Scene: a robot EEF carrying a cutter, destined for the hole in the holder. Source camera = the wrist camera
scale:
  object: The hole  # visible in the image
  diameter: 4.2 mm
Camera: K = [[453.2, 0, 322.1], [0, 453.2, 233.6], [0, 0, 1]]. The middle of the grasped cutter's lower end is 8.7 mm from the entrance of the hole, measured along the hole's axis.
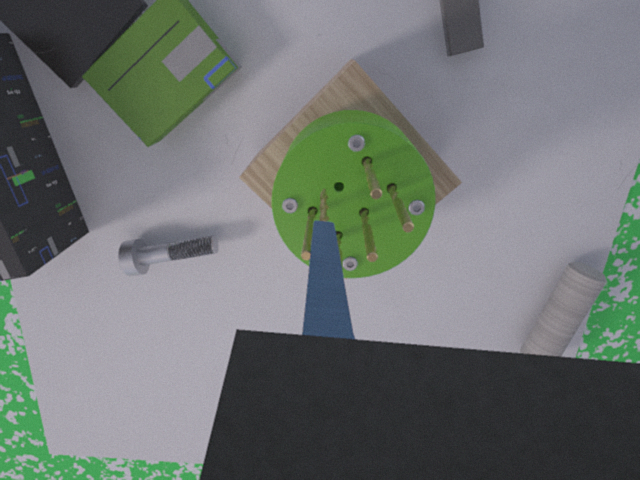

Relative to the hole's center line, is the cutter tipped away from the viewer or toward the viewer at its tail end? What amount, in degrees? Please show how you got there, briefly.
If it were straight, the cutter would be seen about 17° from end-on
It's seen about 24° from end-on
Its tail end leans 24 - 17 = 7° away from the viewer, so its leading end points toward the viewer
Final answer: away, 7°
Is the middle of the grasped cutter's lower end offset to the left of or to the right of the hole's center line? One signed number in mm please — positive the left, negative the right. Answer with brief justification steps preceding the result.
Leading end at (324, 192), hole at (339, 187)
Gap along the axis ≈ 8.7 mm
Pushed straight in, it lands at (324, 186)
Its miss has a component of 14.4 px to the left
Scale that way ≈ 2.49 px/mm
Offset = 14.4 / 2.49 = 5.8 mm
Final answer: +5.8
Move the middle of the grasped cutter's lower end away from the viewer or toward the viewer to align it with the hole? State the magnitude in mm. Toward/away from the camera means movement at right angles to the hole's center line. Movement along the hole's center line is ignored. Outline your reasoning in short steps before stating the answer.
Leading end at (324, 192), hole at (339, 187)
Gap along the axis ≈ 8.7 mm
Pushed straight in, it lands at (324, 186)
Its miss has a component of 0.6 px toward the viewer
Scale that way ≈ 2.41 px/mm
Offset = 0.6 / 2.41 = 0.2 mm
Final answer: away, 0.2 mm
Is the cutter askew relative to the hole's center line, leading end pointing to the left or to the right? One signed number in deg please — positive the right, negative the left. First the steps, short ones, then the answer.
Leading end at (324, 192)
20 mm back along its center line: (324, 216)
If it were straight, that would be at (323, 209)
The difference has a component of 1.6 px to the right
At about 2.91 px/mm, that's 1.6 / 2.91 = 0.5 mm
Its tail end leans asin(0.5 / 20) = 1° that way, so its leading end points to the left
Final answer: -1
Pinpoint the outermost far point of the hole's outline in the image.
(339, 191)
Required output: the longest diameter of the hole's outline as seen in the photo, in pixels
10 px
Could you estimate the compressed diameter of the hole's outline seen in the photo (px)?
10 px
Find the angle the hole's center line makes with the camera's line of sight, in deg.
16°
